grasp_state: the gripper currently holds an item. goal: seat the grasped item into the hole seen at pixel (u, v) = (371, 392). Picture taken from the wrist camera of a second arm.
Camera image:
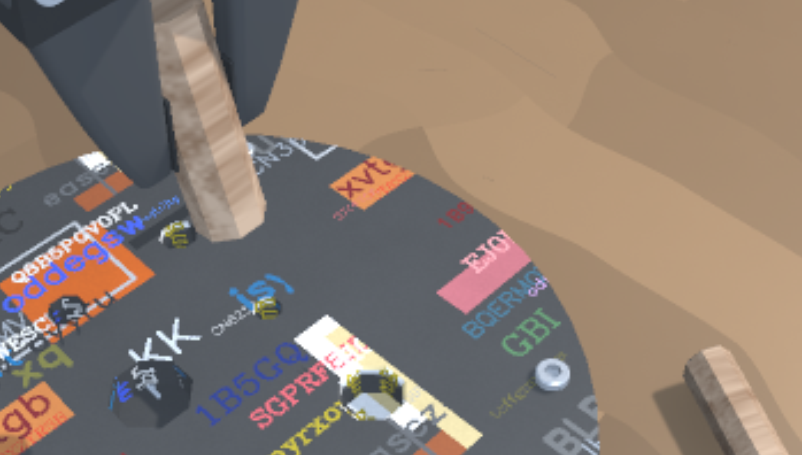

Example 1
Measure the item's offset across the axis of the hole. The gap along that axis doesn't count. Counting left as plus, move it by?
-20 mm
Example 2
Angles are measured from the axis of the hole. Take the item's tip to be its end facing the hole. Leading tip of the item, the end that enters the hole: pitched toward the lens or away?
Toward the lens
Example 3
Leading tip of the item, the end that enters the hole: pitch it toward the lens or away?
Away
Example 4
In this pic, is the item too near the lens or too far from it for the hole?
Too far
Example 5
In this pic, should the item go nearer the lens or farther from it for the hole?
Nearer
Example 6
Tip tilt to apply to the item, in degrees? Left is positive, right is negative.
+7.8°
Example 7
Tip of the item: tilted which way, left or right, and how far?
7.8° to the right
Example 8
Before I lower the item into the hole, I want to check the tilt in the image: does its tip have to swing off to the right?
No
